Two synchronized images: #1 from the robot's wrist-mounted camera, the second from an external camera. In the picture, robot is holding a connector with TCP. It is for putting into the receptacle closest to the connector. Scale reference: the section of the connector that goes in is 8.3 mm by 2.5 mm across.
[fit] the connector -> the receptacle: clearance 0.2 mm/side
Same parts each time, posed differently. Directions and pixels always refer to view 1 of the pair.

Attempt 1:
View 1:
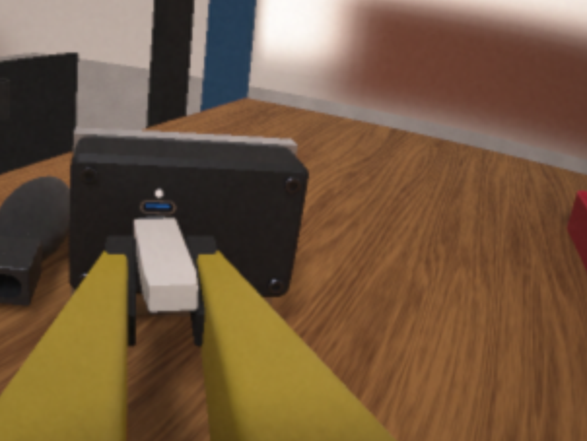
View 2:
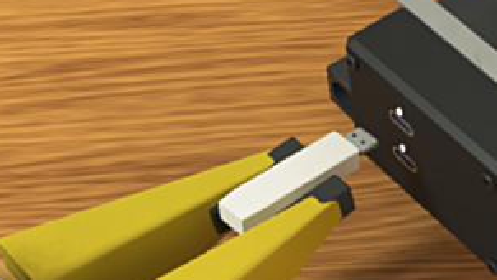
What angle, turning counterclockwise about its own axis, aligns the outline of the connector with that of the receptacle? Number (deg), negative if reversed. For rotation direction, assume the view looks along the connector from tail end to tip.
-3
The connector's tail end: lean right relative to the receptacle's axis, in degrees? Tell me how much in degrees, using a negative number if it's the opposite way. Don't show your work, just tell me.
4
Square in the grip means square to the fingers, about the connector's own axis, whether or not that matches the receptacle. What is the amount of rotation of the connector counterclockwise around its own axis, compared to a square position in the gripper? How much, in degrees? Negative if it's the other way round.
0
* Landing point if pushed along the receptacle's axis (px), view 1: (150, 207)

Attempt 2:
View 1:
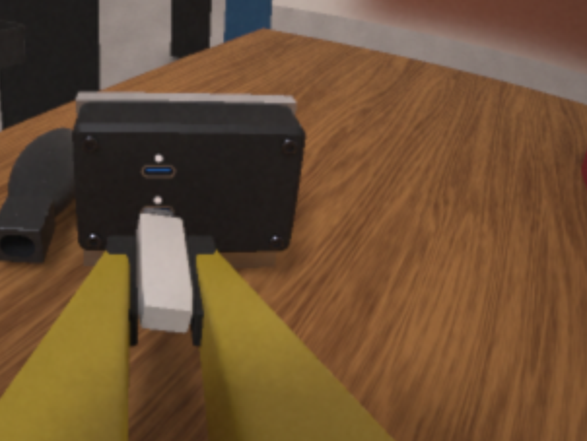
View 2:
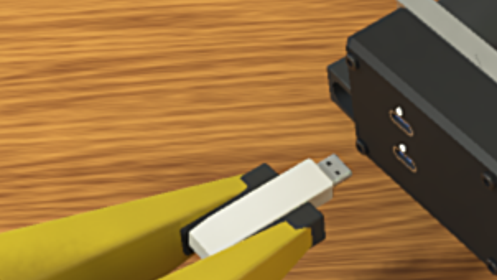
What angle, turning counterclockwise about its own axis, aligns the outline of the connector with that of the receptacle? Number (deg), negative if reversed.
9
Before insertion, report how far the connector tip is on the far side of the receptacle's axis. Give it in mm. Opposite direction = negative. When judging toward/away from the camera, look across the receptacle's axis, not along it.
2.7
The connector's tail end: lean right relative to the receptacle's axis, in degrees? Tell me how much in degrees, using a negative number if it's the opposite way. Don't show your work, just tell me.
2
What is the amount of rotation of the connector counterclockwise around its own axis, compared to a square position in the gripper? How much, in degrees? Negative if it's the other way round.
-9
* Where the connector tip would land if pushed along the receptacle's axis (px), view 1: (157, 179)

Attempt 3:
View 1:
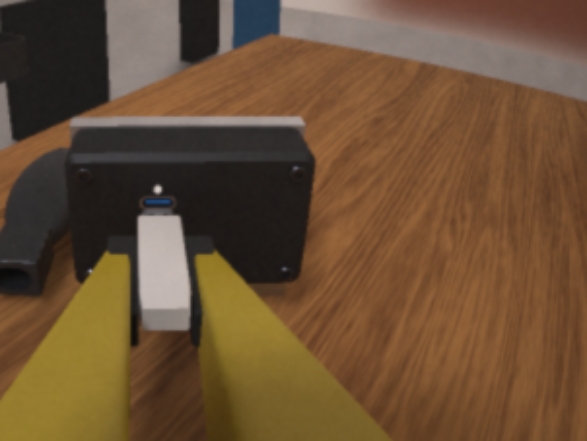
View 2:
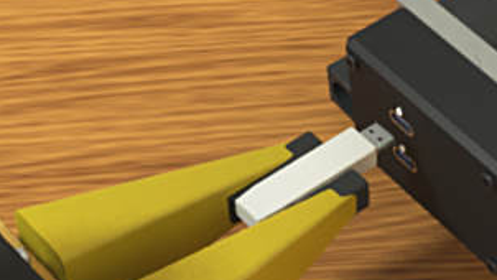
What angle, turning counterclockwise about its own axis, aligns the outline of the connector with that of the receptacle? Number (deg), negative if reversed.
2
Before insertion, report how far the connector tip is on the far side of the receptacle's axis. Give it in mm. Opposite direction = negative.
0.1
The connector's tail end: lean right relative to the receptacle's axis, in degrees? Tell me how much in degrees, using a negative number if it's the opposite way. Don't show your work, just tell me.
2
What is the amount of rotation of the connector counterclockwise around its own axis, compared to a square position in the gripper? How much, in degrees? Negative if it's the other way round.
0
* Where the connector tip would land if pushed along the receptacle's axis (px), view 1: (157, 203)

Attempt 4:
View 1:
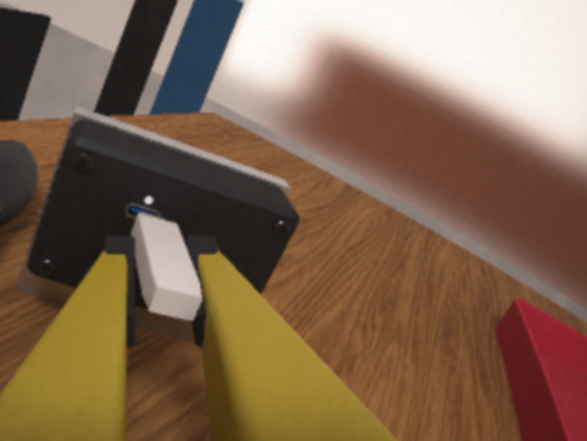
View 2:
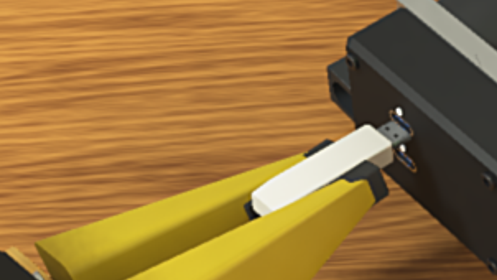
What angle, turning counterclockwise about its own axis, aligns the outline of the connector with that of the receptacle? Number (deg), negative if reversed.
-2
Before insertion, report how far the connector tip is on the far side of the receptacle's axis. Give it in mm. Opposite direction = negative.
0.9
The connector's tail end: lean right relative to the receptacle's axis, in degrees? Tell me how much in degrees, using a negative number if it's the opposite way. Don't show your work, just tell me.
4
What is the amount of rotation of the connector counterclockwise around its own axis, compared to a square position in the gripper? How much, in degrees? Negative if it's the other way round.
-18
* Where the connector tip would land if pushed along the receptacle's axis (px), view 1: (150, 216)

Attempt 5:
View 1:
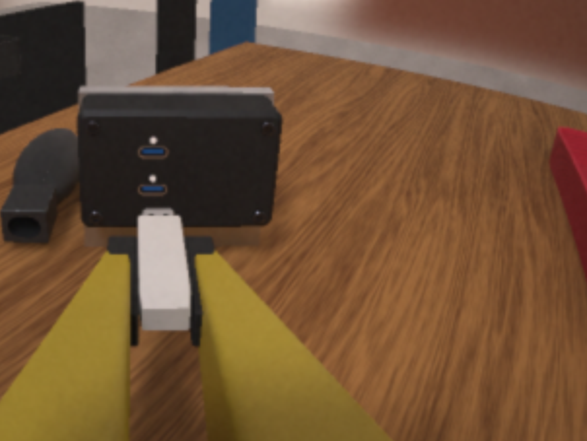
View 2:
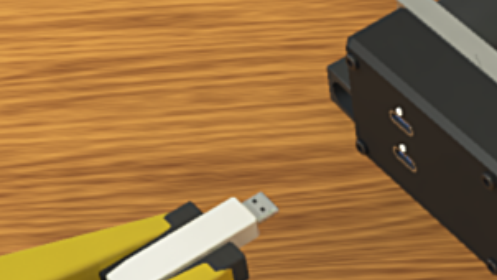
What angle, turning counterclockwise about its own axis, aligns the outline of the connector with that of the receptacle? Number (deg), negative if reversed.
0
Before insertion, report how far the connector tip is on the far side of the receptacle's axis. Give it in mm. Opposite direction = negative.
0.0
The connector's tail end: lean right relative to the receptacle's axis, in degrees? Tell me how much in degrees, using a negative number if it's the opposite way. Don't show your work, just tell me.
0
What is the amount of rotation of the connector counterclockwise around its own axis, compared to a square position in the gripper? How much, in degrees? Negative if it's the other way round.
0
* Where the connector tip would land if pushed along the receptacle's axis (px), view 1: (153, 152)
